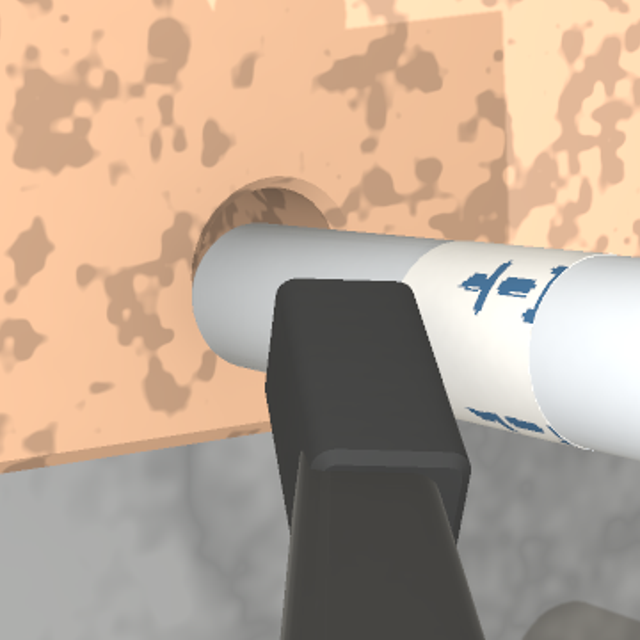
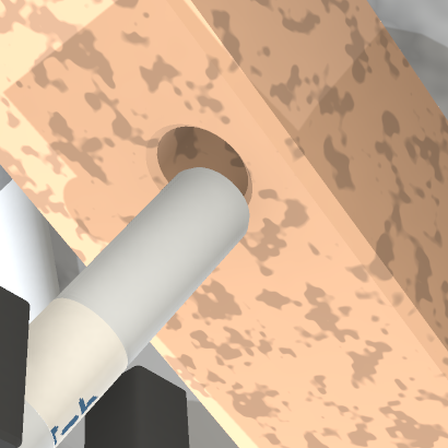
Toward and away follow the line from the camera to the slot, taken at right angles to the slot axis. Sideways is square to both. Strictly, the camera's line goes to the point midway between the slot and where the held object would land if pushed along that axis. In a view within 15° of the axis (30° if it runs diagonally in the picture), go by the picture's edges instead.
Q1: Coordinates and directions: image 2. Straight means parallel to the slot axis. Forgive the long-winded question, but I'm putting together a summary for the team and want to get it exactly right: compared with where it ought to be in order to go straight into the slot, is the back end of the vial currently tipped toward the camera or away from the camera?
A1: Away

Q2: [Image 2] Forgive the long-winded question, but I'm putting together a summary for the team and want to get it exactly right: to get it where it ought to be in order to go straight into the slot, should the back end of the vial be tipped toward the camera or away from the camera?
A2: Toward

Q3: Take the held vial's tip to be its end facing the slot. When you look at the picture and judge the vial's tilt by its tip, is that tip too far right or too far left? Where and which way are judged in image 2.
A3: The tip is too far right.

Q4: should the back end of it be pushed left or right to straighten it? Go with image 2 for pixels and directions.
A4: right

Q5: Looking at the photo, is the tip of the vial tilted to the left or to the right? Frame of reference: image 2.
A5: To the right.

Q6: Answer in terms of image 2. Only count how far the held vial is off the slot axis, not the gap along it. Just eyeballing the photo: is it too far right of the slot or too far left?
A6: It's too far right.
